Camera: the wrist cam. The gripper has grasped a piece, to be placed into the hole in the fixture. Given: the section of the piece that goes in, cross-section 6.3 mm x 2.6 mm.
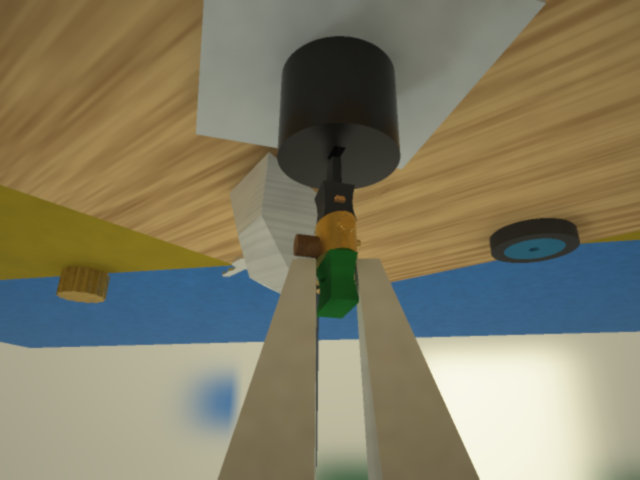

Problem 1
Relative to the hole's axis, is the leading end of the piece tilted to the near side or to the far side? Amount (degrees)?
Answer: 5° to the far side

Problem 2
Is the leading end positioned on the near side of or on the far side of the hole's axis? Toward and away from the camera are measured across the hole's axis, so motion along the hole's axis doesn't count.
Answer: Far side

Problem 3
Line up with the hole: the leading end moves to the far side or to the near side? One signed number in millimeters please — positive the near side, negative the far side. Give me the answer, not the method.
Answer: 3.7

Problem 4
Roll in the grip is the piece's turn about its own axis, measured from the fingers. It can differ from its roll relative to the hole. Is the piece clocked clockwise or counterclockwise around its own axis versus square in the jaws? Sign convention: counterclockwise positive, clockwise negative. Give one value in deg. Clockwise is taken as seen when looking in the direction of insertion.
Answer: -15

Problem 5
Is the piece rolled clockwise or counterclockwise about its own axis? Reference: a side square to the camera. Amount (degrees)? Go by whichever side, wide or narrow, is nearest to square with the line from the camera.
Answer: 17° clockwise
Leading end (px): (333, 163)
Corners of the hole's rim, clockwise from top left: (334, 145), (346, 147), (338, 160), (326, 158)
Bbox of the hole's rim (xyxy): [326, 145, 346, 160]
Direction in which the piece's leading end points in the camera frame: [0.00, -0.89, 0.46]
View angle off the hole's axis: 57°
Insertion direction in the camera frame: [0.01, -0.92, 0.38]

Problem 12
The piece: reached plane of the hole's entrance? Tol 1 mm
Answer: Yes
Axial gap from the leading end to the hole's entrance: 0.9 mm
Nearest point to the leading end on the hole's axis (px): (336, 155)
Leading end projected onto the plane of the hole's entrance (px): (333, 160)
